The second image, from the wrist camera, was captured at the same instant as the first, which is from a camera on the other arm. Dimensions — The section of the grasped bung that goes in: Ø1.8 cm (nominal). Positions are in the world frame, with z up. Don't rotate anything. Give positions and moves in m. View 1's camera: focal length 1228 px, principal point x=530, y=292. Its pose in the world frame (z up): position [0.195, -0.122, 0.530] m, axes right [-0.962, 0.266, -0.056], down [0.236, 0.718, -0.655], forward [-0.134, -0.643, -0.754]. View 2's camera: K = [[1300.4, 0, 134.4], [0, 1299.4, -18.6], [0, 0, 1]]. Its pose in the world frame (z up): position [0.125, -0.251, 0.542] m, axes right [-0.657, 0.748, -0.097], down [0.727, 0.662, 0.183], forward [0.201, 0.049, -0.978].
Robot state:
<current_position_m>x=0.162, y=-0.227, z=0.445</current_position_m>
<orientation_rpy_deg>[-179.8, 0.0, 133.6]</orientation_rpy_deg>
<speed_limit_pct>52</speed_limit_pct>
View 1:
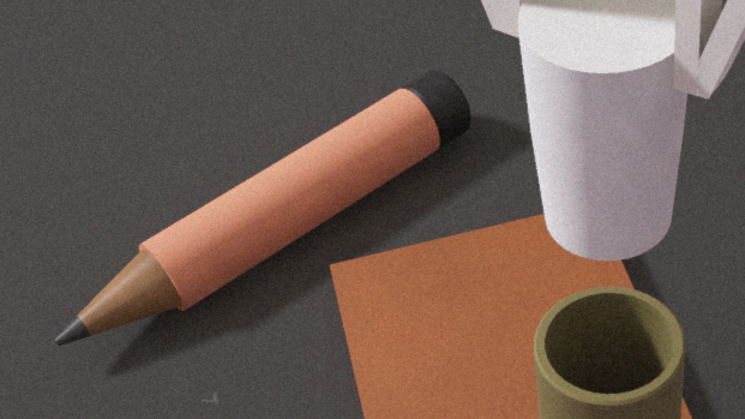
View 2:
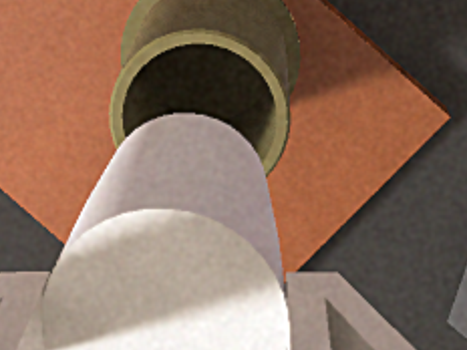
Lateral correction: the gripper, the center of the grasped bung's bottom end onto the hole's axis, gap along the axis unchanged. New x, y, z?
x=0.162, y=-0.227, z=0.445

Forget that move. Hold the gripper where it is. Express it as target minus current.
x=0.000, y=0.000, z=0.000
